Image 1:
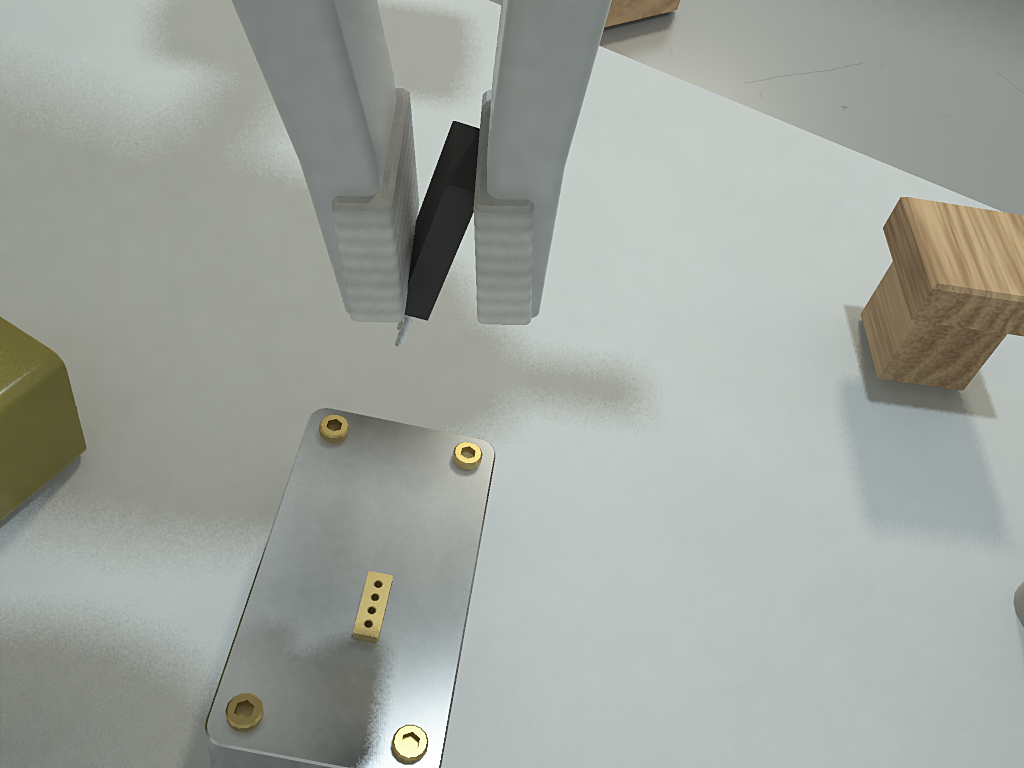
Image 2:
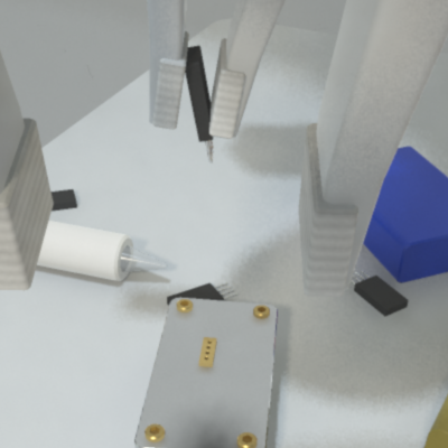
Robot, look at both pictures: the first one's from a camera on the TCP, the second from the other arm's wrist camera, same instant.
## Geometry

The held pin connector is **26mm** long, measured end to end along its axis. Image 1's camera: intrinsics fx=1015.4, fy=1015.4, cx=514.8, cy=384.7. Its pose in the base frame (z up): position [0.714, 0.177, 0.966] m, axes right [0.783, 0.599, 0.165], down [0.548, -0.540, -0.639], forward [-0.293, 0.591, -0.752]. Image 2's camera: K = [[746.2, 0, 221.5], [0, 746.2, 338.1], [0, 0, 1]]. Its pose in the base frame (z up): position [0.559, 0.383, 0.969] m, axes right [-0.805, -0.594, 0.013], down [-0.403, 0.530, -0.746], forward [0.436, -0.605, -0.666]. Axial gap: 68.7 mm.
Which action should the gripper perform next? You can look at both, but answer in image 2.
Swing the held pin connector's tail end 10.1° to the right, pivoting on its tip. Roll it 5.9° clockwise, as seen from its tail end. Move the held pin connector 1 mm to the left and 1 mm away from the viewer. Then push it straight in.
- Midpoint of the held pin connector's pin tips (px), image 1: [401, 320]
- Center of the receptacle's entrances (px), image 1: [373, 603]
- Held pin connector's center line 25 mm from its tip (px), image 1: [464, 162]
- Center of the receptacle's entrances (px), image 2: [208, 349]
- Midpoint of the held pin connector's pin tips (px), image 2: [211, 155]
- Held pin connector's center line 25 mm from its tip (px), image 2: [192, 58]
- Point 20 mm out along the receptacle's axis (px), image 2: [208, 300]
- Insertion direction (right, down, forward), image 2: [-0.01, 0.75, 0.67]
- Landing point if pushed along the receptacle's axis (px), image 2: [210, 352]
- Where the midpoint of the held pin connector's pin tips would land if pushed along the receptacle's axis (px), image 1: [369, 595]
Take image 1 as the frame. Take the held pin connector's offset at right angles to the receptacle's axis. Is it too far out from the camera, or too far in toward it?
Too far out from the camera, 1 mm.
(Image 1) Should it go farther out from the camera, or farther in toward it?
Farther in toward the camera, 1 mm.
